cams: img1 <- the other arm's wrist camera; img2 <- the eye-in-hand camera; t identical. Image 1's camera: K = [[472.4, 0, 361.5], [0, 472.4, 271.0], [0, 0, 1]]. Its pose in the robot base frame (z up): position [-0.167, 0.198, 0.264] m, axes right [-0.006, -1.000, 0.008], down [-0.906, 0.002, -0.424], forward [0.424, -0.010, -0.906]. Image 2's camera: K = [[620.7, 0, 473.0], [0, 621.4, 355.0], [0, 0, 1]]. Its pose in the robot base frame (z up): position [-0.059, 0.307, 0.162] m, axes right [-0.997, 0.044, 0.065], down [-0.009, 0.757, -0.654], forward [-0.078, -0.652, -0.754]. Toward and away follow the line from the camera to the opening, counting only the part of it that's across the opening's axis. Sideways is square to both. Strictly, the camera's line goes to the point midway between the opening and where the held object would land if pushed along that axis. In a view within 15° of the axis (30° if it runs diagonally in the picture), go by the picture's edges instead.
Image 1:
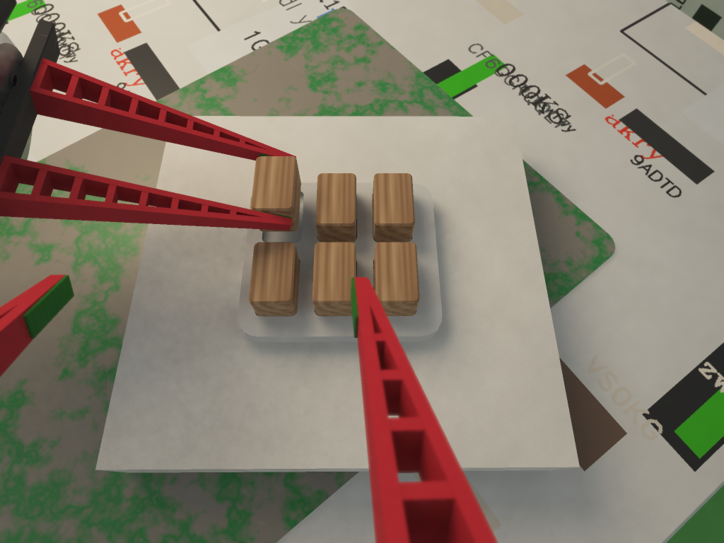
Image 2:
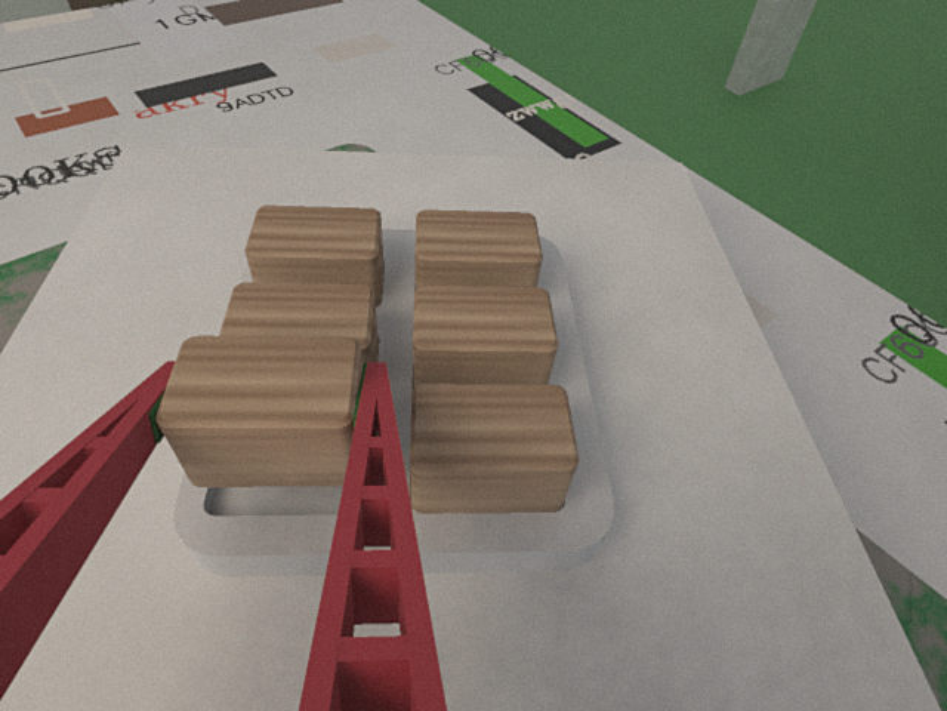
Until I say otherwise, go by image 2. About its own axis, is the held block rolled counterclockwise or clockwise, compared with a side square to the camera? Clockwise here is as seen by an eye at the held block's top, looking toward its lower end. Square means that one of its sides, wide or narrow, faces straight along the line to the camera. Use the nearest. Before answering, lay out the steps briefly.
Across its lower end, its midline runs from (205, 443) to (360, 443)
Square to the camera, that would run from (204, 468) to (357, 419)
So it's rolled about 22° clockwise
Answer: Clockwise
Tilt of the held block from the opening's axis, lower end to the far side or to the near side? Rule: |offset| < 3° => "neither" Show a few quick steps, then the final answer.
Lower end at (283, 443)
20 mm back along its center line: (264, 380)
If it were straight, that would be at (264, 380)
The difference has a component of 0.2 px to the near side
At about 4.37 px/mm, that's 0.2 / 4.37 = 0.0 mm
Its top leans asin(0.0 / 20) = 0° that way
Answer: neither
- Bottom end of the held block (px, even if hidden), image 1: (280, 205)
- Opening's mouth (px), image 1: (283, 216)
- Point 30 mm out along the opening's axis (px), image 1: (274, 183)
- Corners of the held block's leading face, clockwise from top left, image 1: (265, 181), (299, 181), (296, 230), (260, 230)
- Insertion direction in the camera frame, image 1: [-0.01, 0.42, 0.91]
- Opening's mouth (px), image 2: (291, 469)
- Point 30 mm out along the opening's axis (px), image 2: (265, 380)
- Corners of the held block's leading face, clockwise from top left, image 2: (216, 405), (364, 405), (357, 484), (193, 485)
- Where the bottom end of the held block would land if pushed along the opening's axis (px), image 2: (291, 469)
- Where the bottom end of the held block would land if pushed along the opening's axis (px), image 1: (283, 216)
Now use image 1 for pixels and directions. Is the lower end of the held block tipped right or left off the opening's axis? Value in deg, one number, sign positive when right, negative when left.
0
